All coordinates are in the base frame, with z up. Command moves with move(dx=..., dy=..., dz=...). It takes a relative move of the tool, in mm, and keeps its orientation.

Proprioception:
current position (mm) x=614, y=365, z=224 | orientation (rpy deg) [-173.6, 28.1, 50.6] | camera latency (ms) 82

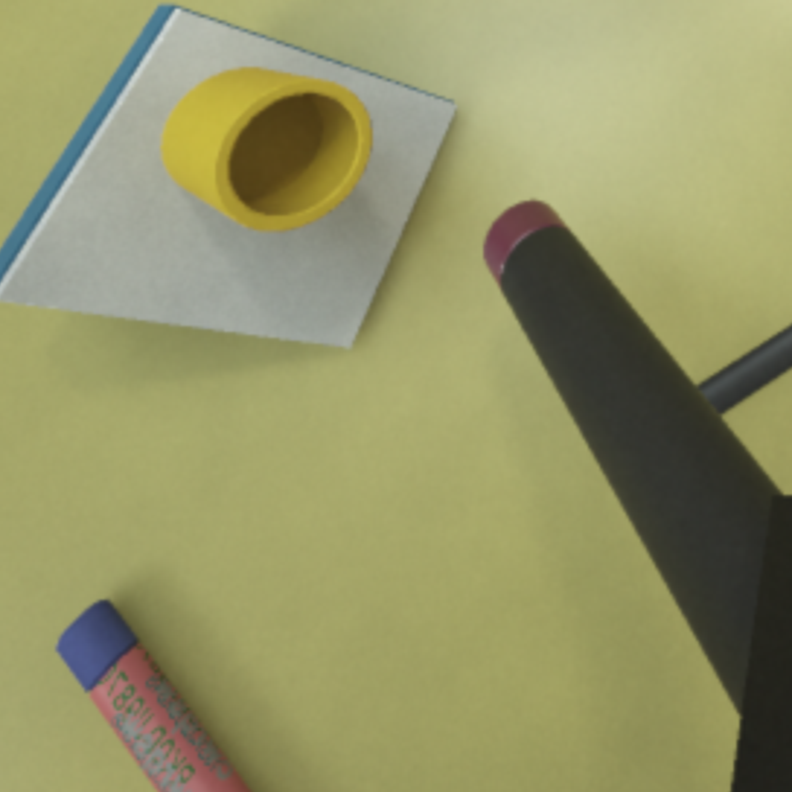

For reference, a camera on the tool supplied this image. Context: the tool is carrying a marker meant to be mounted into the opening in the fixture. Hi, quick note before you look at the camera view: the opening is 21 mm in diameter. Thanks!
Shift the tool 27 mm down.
move(dx=0, dy=0, dz=-27)
